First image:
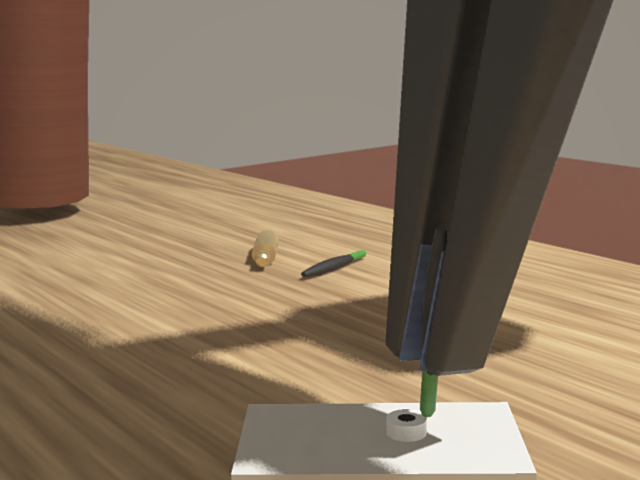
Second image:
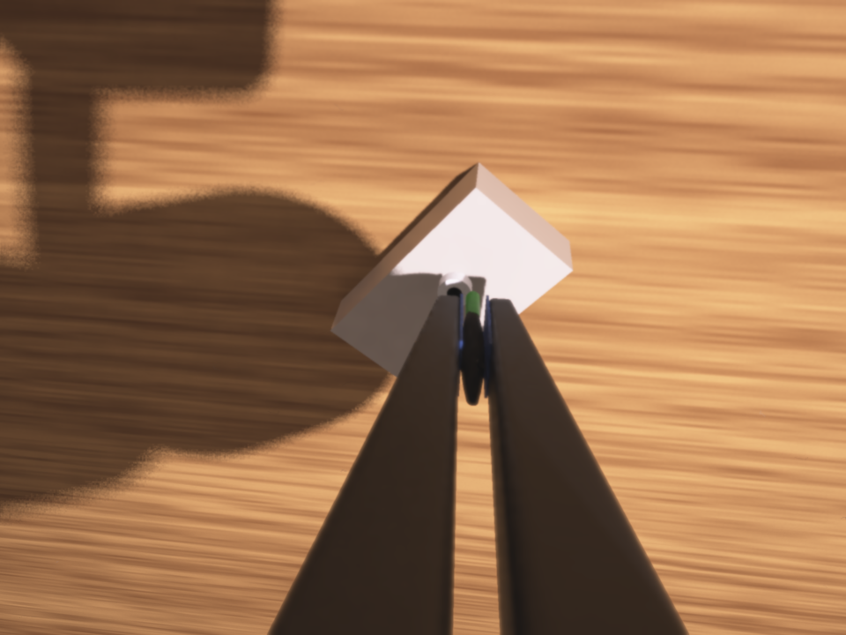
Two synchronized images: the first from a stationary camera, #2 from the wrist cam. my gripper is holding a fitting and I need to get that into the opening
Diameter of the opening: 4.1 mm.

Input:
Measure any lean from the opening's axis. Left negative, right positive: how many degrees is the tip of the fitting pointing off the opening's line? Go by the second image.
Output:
-3°
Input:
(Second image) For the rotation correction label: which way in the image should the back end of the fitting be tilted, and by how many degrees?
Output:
Left, 3°
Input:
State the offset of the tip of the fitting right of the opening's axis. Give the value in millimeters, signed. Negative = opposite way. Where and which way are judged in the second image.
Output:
5
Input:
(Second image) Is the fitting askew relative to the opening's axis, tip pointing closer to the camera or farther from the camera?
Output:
Farther
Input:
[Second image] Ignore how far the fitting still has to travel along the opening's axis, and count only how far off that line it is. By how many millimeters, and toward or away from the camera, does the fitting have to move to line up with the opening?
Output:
2 mm away from the camera.
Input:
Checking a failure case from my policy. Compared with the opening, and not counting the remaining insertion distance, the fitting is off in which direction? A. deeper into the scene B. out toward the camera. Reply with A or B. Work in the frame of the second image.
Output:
B
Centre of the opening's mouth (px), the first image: [406, 417]
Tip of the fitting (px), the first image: [427, 415]
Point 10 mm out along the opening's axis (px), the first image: [406, 375]
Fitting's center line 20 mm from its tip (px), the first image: [433, 329]
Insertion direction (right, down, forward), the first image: [0.02, 0.97, 0.25]
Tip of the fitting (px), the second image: [472, 294]
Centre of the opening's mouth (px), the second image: [454, 293]
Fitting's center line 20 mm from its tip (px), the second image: [472, 339]
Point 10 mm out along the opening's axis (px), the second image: [451, 315]
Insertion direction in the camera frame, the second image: [0.11, -0.58, 0.81]
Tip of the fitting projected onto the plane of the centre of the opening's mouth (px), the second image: [473, 290]
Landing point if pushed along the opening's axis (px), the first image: [427, 423]
